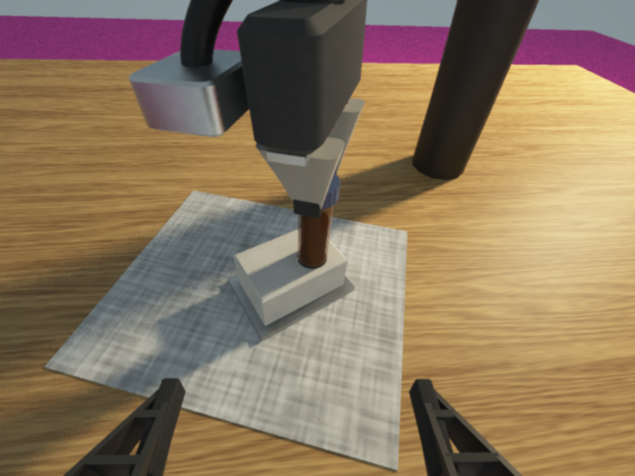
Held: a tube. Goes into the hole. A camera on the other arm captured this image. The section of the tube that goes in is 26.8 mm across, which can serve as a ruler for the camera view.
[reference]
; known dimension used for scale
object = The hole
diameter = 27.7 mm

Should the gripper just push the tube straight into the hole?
Yes. It's lined up and straight, so push it straight in.
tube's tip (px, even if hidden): [312, 256]
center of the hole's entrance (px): [312, 257]
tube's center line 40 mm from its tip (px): [314, 224]
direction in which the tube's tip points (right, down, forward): [-0.04, 0.70, 0.72]
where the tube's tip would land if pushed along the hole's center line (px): [312, 257]
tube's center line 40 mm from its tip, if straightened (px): [314, 224]
